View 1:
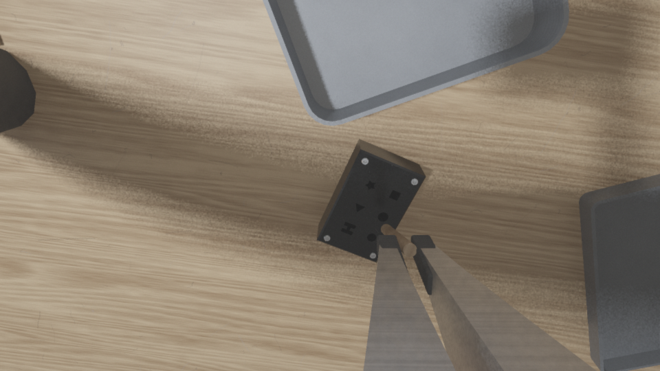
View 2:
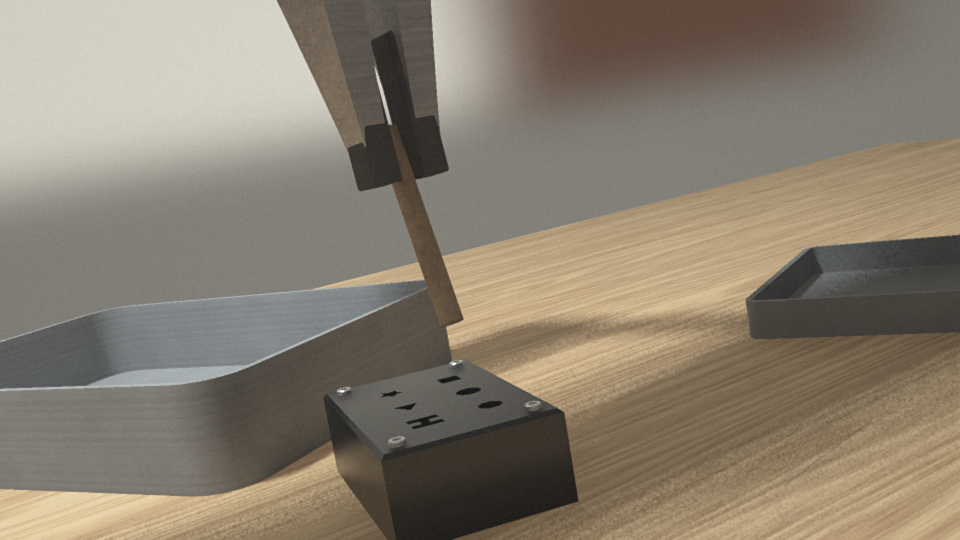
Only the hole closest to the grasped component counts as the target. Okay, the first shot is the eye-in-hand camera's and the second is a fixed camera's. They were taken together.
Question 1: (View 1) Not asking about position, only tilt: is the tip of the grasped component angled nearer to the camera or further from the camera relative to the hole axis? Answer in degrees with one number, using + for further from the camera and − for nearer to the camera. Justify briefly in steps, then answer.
Tip at [386, 229]
50 mm back along its center line: [406, 247]
If it were straight, that would be at [397, 280]
The difference has a component of 27.3 px nearer to the camera
At about 1.73 px/mm, that's 27.3 / 1.73 = 15.8 mm
Its back end leans asin(15.8 / 50) = 18° that way, so its tip points further from the camera
So: +18
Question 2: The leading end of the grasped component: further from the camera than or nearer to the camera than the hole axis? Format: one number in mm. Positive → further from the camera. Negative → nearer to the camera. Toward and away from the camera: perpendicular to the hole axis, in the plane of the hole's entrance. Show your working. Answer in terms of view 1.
View 1: tip at [386, 229], hole at [383, 217]
View 2: tip at [452, 323], hole at [468, 391]
Let g be the gap along the axis, d the offset away from view 1's camera, and s the offset to the right in view 1
s ≈ 0.3 mm
In view 1 it looks 7.6 mm out along the axis: 0.48 g + 0.88 d = 7.6
In view 2 it looks 18.3 mm out along the axis: 0.97 g - 0.15 d + 0.2 s = 18.3
Solving: g = 18.6 mm, d = -1.5 mm
So: -1.5
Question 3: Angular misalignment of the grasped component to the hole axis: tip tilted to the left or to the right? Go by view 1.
left
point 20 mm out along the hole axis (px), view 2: [455, 317]
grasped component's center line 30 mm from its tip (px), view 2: [416, 218]
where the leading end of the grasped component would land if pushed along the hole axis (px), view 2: [464, 390]
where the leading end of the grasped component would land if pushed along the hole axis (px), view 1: [383, 214]
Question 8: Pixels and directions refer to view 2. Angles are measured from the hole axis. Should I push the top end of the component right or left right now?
Right
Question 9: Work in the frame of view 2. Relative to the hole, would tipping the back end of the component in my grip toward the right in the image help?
Yes
